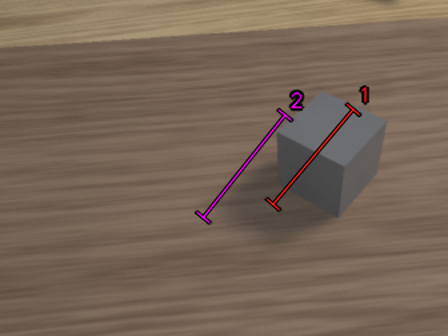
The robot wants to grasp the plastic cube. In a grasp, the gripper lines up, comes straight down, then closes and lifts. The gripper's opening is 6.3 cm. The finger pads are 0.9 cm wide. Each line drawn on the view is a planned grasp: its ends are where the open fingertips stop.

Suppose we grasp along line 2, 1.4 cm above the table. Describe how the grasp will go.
The fingers miss it, and close on air.
